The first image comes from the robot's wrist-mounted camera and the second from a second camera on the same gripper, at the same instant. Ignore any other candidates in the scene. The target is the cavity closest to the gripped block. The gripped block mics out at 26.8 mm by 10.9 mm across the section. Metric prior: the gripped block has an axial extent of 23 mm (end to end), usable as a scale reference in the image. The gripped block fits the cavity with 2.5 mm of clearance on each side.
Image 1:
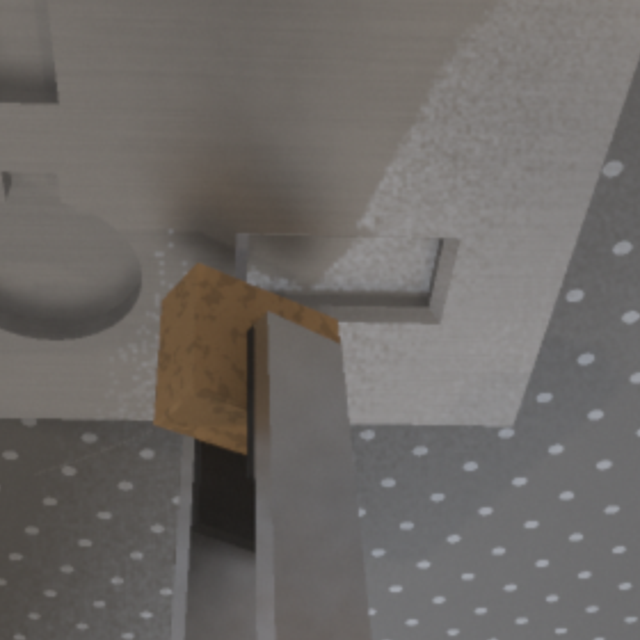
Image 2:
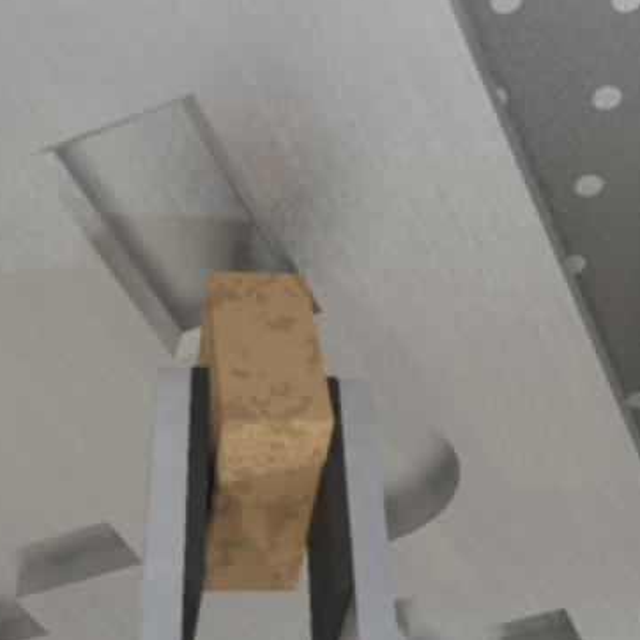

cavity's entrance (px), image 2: (182,237)
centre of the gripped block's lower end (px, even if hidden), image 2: (243,357)
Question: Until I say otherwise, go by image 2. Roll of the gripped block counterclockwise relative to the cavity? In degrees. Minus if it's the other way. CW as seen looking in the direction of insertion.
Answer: -31.4
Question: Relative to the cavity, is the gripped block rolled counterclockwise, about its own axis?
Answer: no
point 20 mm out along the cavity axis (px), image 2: (176,368)
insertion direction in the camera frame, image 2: [-0.01, -0.64, 0.77]
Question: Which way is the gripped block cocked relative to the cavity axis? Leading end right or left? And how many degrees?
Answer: 4.8° left
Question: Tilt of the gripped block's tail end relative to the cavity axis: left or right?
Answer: right
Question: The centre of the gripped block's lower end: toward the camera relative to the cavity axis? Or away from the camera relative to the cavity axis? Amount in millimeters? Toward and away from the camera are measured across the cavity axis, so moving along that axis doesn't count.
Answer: 13.4 mm away
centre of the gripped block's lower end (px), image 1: (251,308)
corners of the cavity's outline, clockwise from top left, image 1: (248,242), (446,247), (430,316), (245,312)
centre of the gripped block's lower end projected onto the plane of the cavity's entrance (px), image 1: (251,281)
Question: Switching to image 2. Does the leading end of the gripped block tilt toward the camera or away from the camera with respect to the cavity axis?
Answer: away
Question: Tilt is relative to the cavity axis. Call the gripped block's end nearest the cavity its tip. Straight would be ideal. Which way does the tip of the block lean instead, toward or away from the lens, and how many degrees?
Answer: Away from the lens, 3.4°
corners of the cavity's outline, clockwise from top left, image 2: (51,162), (183,113), (301,306), (181,345)
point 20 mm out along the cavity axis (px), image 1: (353,374)
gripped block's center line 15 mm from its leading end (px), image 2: (255,454)
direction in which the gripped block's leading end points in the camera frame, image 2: [-0.10, -0.59, 0.80]
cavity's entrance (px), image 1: (343,280)
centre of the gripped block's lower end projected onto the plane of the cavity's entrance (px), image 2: (243,320)
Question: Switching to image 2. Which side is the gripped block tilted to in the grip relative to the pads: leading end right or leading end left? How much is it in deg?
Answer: 4.4° left
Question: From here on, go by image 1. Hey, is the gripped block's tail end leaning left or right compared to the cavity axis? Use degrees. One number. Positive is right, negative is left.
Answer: 0.3
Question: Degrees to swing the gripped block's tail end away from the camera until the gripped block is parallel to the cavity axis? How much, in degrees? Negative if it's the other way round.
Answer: -5.8
